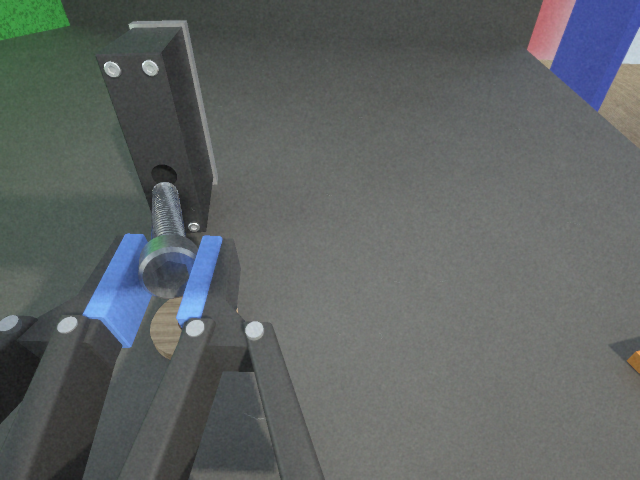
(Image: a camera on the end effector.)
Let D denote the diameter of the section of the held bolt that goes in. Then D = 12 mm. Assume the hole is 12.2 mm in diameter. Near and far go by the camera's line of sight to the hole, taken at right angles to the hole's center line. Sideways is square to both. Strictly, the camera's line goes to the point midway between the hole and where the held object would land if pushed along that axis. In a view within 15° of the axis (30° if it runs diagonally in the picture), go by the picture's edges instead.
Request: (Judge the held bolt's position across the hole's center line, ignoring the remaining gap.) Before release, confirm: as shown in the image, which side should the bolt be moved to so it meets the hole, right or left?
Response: Left

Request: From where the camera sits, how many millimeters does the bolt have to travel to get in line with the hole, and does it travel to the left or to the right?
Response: 2.9 mm, to the left

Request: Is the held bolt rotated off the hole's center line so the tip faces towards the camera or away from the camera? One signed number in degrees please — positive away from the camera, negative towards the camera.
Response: 16

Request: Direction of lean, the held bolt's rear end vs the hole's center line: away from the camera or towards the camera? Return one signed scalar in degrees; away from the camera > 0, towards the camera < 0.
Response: -16

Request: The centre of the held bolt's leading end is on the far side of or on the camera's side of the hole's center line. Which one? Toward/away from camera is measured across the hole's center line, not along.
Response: Far side

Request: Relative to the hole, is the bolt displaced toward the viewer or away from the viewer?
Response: Away from the viewer

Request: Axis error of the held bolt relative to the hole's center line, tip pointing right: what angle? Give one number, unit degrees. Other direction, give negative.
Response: -6

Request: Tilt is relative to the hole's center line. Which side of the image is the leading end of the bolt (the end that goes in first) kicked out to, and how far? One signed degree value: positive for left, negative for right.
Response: 6°

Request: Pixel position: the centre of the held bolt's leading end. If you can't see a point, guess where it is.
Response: (165, 193)

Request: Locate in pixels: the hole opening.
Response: (164, 175)

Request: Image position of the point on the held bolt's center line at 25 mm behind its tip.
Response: (166, 211)

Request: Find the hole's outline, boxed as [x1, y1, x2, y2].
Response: [151, 164, 177, 185]

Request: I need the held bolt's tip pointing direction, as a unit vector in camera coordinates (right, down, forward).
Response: [-0.38, -0.42, 0.82]

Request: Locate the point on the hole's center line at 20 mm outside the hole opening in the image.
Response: (157, 196)

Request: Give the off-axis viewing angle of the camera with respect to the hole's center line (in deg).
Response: 31

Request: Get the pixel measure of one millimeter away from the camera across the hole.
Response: 1.7

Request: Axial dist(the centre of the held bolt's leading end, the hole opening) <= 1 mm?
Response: No

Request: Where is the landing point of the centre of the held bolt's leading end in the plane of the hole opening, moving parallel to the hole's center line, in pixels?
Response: (168, 182)

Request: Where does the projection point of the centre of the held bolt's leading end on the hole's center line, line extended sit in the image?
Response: (160, 186)

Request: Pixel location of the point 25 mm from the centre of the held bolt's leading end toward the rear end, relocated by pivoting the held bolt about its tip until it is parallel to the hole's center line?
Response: (155, 222)
